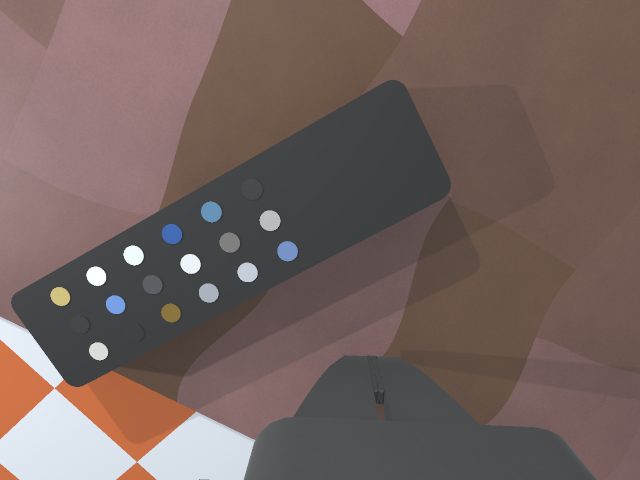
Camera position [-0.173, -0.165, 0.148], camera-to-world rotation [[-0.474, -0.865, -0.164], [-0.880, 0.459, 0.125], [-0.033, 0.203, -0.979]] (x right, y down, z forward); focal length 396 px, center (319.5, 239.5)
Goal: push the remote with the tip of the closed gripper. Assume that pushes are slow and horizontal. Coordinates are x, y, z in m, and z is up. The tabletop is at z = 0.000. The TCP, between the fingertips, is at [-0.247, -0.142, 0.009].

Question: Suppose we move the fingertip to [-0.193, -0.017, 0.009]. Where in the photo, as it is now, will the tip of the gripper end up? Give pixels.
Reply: [29, 382]

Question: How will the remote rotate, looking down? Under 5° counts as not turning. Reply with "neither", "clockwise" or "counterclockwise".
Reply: neither

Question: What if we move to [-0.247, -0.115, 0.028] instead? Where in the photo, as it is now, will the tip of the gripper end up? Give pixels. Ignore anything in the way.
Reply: [306, 423]

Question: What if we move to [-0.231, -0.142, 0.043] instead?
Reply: [357, 375]
